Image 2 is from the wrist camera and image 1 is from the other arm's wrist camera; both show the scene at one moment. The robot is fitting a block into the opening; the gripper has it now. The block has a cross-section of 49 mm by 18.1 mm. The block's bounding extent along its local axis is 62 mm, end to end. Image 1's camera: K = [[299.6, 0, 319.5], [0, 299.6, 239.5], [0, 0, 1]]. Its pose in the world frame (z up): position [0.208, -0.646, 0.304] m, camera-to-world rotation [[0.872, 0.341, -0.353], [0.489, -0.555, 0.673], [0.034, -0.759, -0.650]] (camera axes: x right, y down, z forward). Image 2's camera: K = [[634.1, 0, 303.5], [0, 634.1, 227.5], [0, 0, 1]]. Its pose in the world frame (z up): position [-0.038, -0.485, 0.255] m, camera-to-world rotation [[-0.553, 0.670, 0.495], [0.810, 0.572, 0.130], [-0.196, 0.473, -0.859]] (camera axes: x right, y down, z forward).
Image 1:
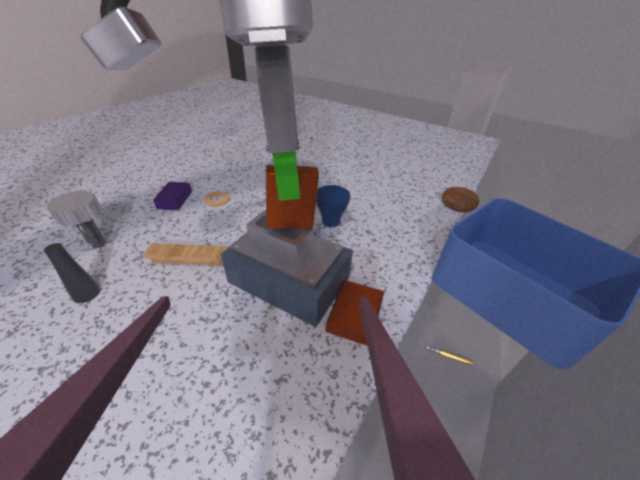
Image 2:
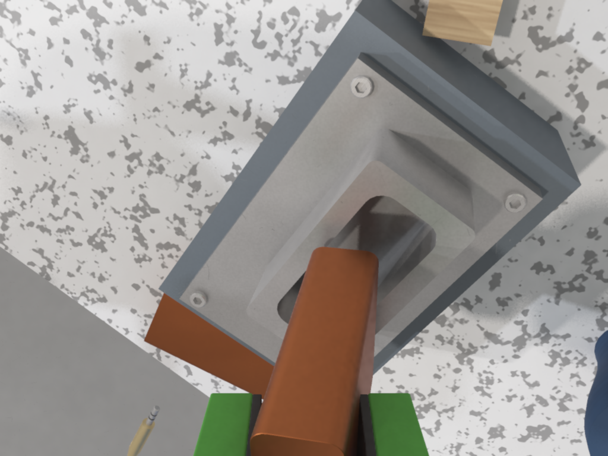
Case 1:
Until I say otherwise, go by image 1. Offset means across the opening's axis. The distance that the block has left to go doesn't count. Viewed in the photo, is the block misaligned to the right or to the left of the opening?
Right

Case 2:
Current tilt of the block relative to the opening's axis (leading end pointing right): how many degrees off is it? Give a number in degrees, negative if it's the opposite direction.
-4

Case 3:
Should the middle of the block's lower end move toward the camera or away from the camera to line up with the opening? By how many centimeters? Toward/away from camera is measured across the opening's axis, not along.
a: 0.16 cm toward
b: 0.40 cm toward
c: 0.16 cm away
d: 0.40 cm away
c

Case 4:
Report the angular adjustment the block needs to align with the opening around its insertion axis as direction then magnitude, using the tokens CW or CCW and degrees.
CW 35
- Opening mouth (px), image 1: [279, 226]
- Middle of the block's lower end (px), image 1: [290, 223]
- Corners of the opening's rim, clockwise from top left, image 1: [253, 223], [265, 213], [306, 229], [294, 240]
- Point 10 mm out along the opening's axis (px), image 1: [279, 219]
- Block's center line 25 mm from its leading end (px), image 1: [290, 203]
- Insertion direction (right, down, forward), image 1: [-0.03, 0.76, 0.65]
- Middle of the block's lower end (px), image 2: [343, 319]
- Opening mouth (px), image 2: [352, 276]
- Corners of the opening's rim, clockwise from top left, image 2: [378, 187], [445, 236], [329, 352], [270, 311]
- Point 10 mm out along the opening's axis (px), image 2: [347, 296]
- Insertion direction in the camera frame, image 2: [0.20, -0.47, 0.86]
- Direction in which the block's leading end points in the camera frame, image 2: [0.20, -0.53, 0.82]
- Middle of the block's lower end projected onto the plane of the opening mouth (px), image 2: [346, 308]
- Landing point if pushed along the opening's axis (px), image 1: [290, 226]

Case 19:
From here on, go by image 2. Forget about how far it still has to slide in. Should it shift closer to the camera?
Yes

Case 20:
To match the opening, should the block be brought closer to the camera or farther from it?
Closer
